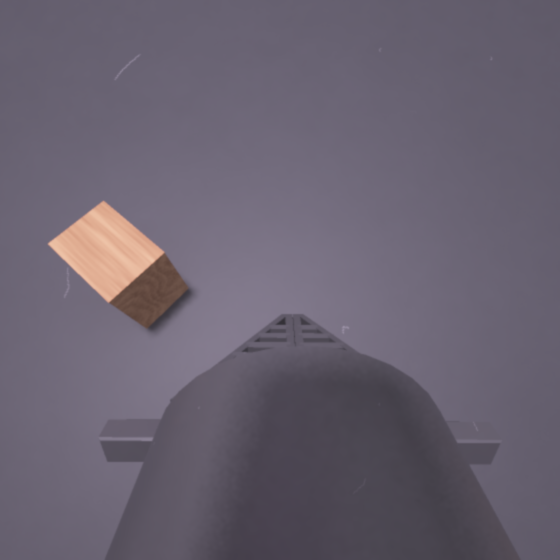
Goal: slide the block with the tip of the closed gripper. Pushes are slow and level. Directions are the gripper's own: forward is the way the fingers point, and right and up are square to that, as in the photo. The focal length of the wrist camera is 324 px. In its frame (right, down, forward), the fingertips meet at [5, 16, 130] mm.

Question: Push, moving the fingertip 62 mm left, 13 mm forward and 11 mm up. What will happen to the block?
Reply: It slides along with almost no turn.
